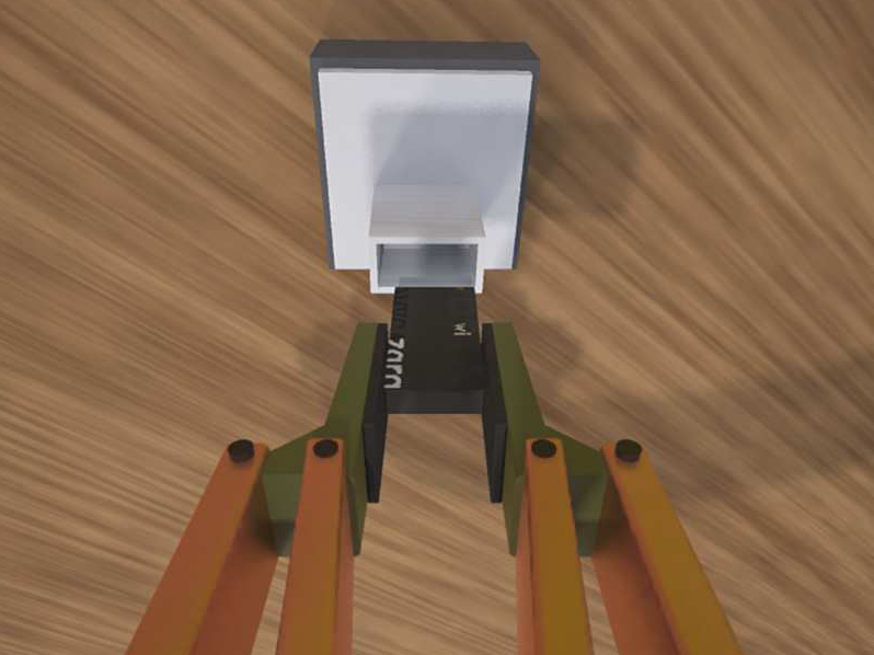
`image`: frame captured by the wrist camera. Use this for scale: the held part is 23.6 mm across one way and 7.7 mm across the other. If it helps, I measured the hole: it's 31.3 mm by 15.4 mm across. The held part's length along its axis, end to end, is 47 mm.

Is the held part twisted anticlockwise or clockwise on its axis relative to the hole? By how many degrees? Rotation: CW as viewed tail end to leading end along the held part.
1.2° anticlockwise

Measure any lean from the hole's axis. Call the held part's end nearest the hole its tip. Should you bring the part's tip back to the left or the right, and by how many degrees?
The left, 2.1°

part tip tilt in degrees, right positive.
2.1

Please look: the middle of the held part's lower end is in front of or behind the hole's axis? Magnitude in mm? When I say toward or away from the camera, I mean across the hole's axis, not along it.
3.7 mm behind

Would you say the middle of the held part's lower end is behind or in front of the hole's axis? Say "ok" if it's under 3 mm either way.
Behind
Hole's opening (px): (427, 266)
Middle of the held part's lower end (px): (434, 297)
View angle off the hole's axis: 29.2°
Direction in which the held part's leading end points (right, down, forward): [0.00, -0.59, 0.81]
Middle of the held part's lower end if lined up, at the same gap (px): (428, 286)
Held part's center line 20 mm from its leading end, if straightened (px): (437, 336)
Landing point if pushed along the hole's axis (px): (433, 275)
